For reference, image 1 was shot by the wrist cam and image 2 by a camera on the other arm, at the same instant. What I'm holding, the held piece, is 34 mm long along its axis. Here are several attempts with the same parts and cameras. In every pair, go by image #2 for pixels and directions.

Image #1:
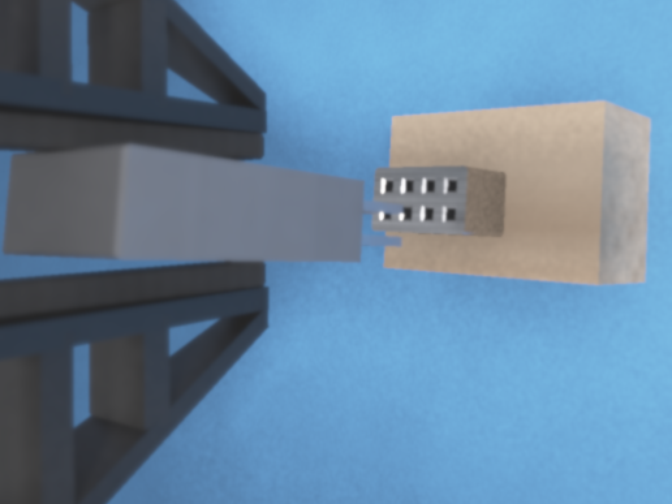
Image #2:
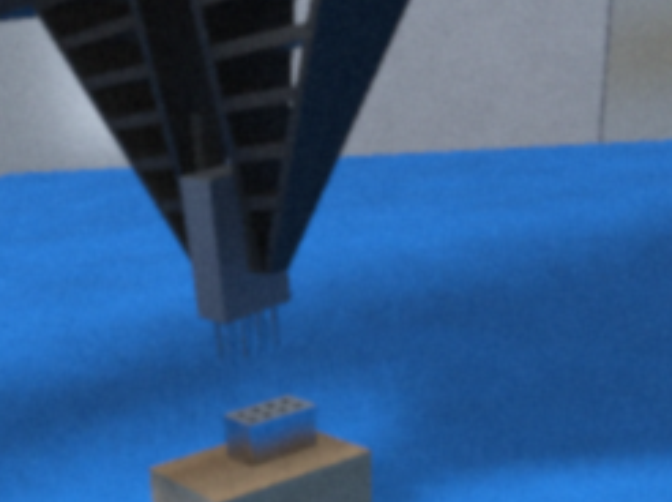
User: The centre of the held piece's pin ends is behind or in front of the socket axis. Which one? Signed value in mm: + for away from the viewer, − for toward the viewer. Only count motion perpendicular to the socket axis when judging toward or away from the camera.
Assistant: +2.2

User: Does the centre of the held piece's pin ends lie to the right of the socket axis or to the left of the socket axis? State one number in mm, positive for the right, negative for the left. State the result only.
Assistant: -3.2

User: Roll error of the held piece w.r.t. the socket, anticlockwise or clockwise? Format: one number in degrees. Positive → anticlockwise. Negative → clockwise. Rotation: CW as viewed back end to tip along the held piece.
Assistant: +2

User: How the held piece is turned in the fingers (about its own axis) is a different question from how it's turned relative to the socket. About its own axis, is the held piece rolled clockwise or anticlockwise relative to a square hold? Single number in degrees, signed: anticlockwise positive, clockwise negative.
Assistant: 0

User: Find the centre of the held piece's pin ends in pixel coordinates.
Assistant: (249, 352)

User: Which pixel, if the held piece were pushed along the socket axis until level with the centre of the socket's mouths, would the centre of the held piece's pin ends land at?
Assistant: (252, 407)

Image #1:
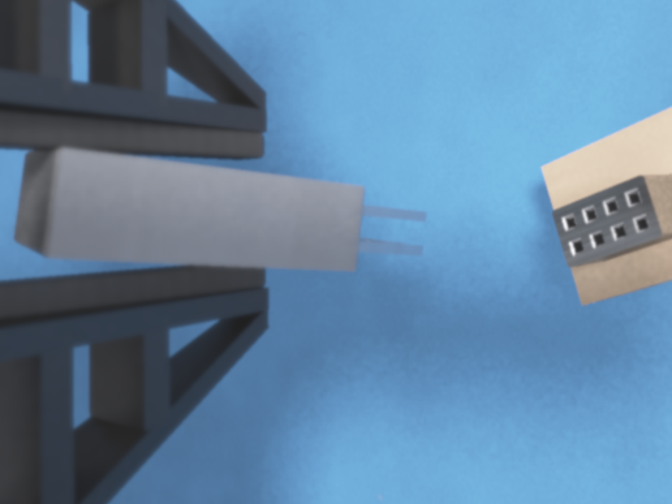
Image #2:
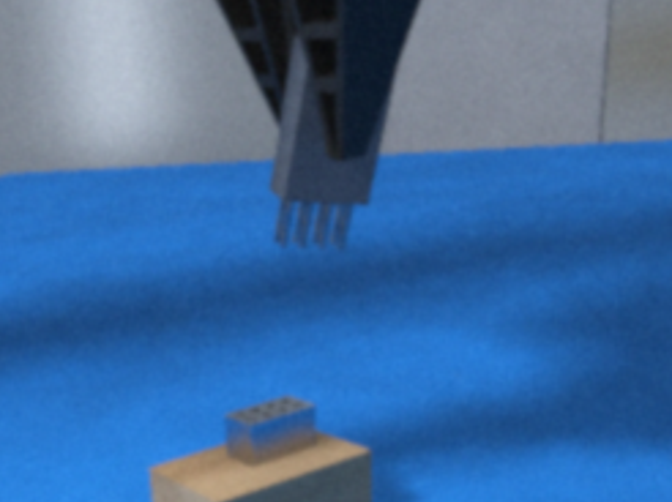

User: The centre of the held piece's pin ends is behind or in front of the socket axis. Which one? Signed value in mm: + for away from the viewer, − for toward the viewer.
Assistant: +2.1

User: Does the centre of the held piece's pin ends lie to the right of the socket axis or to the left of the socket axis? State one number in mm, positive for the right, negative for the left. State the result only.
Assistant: +8.0

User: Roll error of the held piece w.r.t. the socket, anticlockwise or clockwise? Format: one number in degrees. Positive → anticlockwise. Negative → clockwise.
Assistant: -21

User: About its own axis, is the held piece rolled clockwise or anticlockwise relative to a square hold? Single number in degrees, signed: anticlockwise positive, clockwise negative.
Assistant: -3

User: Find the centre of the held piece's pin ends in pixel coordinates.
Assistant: (308, 245)

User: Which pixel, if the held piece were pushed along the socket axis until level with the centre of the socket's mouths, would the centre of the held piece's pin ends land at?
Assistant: (313, 404)

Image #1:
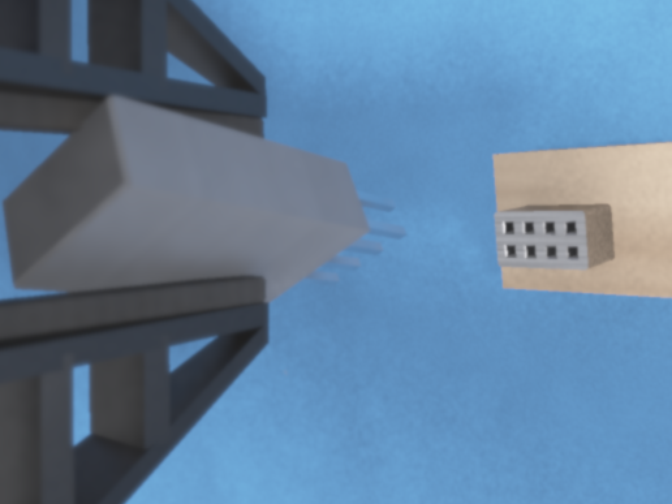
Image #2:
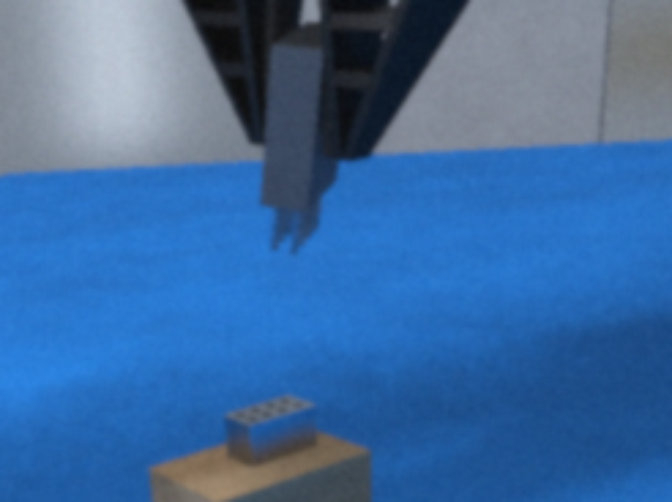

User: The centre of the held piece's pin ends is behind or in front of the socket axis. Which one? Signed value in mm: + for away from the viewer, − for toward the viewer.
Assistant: -1.0

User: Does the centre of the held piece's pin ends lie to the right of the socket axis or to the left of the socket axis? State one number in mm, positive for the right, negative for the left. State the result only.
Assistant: +5.6

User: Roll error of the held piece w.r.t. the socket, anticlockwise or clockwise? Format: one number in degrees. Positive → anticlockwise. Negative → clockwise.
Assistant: +31

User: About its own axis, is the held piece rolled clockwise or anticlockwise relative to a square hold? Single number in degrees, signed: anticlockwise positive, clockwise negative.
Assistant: +31

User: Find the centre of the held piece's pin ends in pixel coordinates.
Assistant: (294, 239)

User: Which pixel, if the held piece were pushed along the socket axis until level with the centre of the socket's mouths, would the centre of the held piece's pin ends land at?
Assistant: (300, 410)
